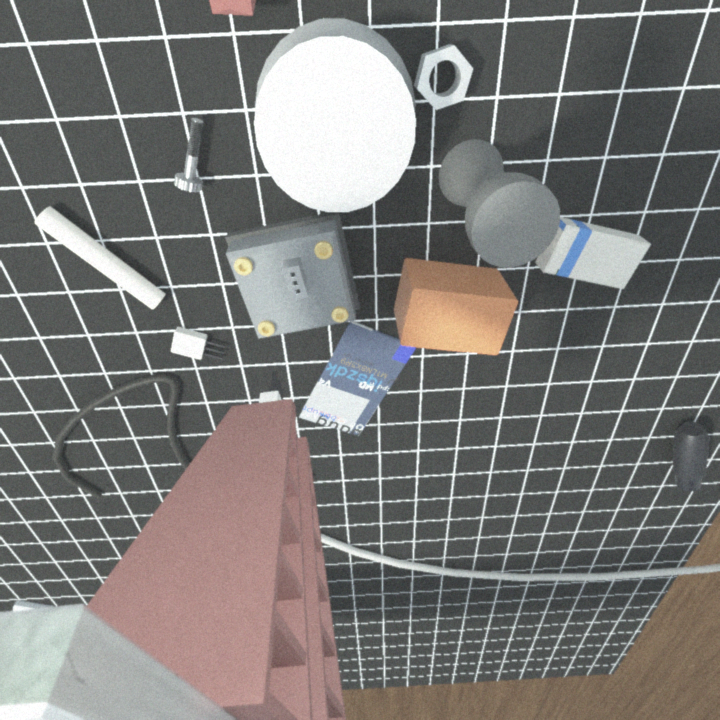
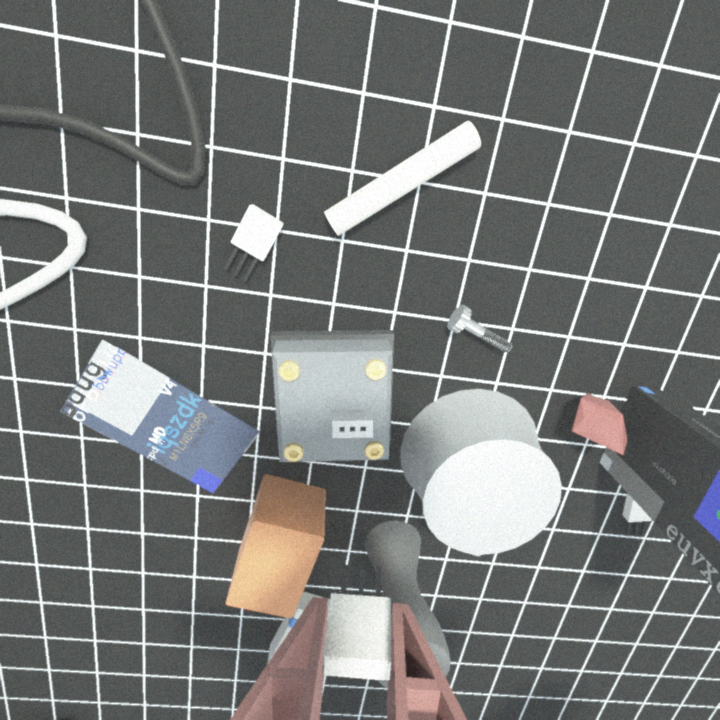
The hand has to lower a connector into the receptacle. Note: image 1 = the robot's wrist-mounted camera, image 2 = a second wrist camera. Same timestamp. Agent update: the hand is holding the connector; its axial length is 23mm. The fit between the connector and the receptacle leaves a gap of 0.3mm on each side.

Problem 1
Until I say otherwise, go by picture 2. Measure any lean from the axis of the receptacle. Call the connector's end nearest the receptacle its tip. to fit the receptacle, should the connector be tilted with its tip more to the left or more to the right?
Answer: left

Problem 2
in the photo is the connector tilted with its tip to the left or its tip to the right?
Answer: right

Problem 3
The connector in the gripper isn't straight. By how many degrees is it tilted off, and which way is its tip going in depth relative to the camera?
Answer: 1.6°, tip away from the camera
